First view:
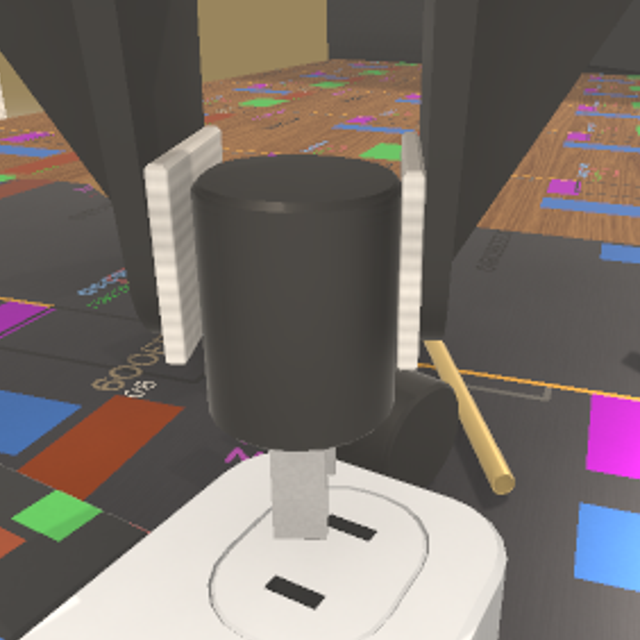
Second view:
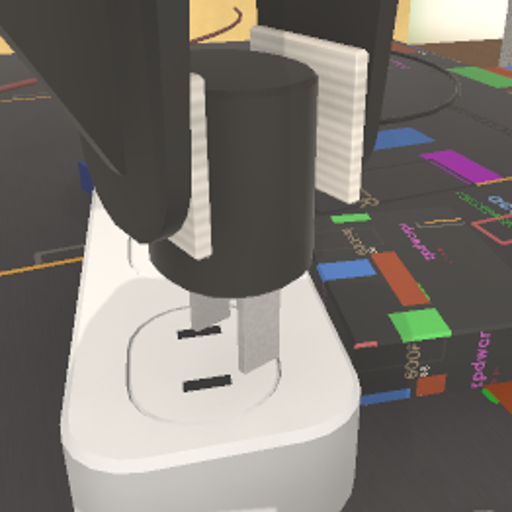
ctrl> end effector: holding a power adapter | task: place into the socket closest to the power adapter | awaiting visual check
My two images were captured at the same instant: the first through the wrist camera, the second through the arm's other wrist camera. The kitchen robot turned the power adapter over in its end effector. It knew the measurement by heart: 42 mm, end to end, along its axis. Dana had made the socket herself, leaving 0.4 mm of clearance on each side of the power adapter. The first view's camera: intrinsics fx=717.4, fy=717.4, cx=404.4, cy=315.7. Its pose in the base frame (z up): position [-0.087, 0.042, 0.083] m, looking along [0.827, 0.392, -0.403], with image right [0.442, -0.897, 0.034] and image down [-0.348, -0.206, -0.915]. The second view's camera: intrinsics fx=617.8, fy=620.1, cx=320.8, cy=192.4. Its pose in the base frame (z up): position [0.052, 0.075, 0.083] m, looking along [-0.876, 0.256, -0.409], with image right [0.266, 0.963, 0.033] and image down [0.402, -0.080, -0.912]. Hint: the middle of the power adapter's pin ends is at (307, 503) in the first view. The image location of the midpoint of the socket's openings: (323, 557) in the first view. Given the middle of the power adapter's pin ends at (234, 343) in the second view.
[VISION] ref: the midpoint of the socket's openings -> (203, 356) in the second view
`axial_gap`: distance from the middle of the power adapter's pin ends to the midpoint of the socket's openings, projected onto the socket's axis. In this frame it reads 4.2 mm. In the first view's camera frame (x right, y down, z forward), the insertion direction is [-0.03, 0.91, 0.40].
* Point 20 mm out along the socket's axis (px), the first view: (321, 419)
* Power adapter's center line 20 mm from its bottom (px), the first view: (303, 364)
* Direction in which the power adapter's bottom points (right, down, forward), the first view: [-0.04, 0.92, 0.40]
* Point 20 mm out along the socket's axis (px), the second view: (196, 244)
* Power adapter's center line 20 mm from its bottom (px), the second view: (230, 226)
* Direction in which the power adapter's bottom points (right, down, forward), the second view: [-0.03, 0.91, 0.41]
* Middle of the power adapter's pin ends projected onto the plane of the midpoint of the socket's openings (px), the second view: (234, 365)
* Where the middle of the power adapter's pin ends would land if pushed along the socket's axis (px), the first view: (307, 529)
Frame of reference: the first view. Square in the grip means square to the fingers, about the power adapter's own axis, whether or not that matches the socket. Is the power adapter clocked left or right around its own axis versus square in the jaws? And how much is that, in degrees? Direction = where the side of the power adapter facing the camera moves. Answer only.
0.0°
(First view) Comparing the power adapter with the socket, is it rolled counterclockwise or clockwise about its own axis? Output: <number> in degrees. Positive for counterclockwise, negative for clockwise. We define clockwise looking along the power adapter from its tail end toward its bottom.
+26.8
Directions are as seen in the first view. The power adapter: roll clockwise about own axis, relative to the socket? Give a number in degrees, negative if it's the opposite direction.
-26.8
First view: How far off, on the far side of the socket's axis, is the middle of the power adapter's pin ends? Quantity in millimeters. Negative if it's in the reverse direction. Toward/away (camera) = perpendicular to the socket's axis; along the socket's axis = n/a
+5.3
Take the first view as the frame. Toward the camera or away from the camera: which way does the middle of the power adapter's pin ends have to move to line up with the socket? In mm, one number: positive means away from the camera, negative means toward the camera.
-5.3
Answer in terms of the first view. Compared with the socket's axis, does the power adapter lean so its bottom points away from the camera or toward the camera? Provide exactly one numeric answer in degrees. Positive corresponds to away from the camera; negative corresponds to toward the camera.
-0.2
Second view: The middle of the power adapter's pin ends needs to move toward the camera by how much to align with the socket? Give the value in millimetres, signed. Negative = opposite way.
-2.9
